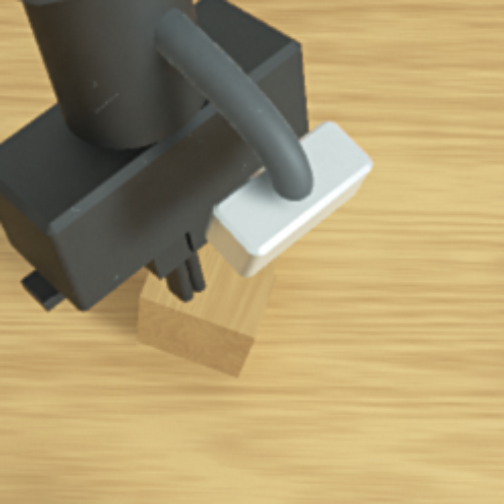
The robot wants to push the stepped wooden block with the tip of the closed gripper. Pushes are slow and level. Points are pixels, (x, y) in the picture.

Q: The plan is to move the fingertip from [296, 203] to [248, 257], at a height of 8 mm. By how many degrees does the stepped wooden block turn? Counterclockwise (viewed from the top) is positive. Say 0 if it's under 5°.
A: 0
